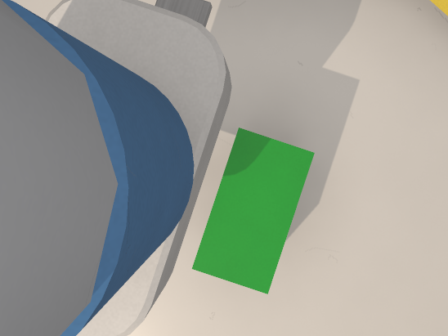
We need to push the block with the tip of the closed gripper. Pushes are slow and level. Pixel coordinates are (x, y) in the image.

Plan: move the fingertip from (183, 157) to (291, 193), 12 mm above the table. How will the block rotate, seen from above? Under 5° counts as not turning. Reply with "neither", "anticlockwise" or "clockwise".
clockwise
